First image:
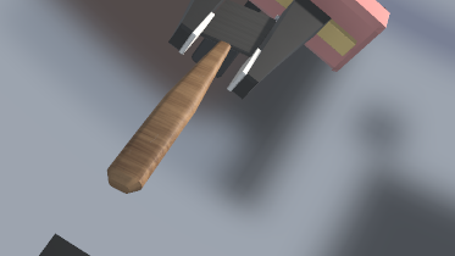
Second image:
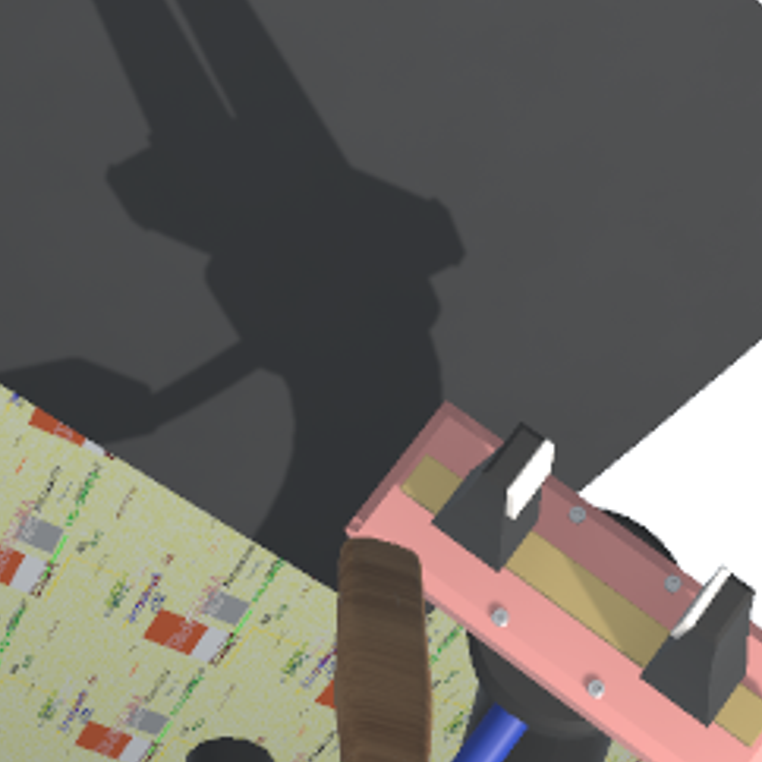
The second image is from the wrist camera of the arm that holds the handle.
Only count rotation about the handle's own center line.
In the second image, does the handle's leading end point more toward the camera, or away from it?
away
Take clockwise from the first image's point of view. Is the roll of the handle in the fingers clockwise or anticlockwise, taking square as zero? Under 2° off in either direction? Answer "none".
anticlockwise
